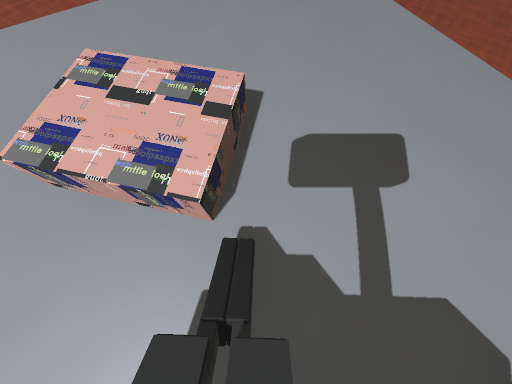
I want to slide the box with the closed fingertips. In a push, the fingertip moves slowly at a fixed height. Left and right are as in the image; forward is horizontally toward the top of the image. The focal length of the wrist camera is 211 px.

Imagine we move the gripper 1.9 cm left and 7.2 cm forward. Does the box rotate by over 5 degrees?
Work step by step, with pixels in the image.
The push goes from (238, 249) to (213, 136).
In the image, it goes mostly up.
The center of mass is at (146, 130). Projected to the push's height, it's at (148, 134).
The push's line passes right of the center of mass.
Pushing up, right of the center of mass, turns it counterclockwise.
Answer: Yes.

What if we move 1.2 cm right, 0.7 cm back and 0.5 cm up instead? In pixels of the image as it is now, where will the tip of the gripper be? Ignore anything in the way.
(262, 263)

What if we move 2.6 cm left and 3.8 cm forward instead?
(196, 182)
